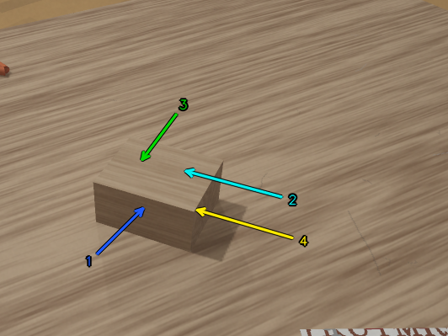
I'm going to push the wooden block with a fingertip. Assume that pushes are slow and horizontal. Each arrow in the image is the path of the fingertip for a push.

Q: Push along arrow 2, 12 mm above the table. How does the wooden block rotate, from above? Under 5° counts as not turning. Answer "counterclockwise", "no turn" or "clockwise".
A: counterclockwise
